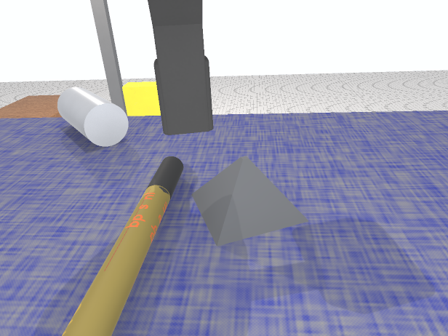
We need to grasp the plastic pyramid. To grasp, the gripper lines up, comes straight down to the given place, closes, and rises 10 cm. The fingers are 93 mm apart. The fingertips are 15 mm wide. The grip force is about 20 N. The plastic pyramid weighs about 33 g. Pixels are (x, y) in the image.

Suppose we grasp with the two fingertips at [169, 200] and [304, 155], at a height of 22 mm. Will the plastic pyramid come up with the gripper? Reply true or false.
false
